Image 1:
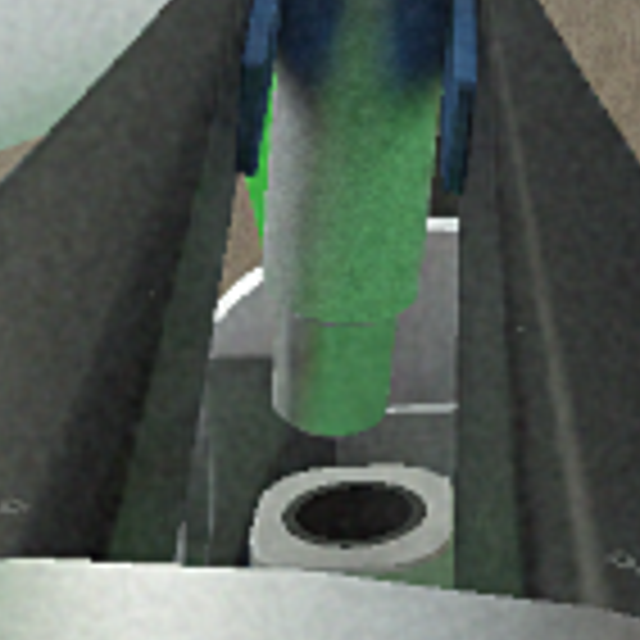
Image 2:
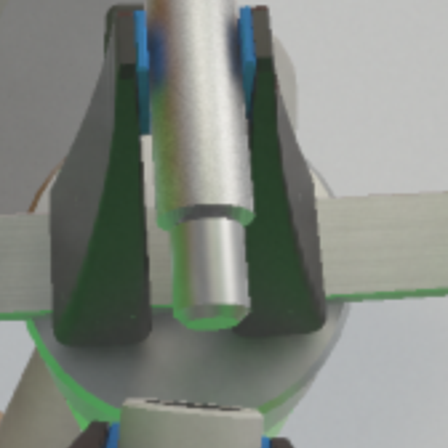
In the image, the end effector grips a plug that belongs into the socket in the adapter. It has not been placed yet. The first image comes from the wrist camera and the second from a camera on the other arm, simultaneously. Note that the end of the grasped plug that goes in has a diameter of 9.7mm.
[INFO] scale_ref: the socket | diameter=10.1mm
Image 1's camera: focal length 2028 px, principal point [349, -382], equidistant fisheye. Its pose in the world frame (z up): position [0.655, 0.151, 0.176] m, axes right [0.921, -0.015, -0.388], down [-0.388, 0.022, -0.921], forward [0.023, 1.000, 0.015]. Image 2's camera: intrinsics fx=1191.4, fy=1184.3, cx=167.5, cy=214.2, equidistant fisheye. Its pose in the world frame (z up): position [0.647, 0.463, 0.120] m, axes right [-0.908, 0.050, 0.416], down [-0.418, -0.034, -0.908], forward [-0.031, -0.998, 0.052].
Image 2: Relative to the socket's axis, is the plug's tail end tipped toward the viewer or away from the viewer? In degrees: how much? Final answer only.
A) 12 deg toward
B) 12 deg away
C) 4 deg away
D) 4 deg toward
B

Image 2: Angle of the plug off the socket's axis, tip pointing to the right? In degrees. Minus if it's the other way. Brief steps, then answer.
Tip at [212, 323]
30 mm back along its center line: [197, 108]
If it were straight, that would be at [232, 93]
The difference has a component of 34.6 px to the left
At about 7.56 px/mm, that's 34.6 / 7.56 = 4.6 mm
Its tail end leans asin(4.6 / 30) = 9° that way, so its tip points to the right
Final answer: 9

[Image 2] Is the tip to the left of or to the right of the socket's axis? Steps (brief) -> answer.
Tip at [212, 323], socket at [193, 405]
Gap along the axis ≈ 10.6 mm
Pushed straight in, it lands at [204, 406]
Its miss has a component of 10.8 px to the right
Scale that way ≈ 7.94 px/mm
Offset = 10.8 / 7.94 = 1.4 mm
Final answer: Right
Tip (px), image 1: [328, 412]
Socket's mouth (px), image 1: [354, 513]
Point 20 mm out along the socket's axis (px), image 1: [338, 305]
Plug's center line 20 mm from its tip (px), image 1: [346, 216]
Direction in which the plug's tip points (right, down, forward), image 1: [-0.07, 0.96, 0.27]
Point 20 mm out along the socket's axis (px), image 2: [208, 248]
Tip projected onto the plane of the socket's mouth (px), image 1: [337, 521]
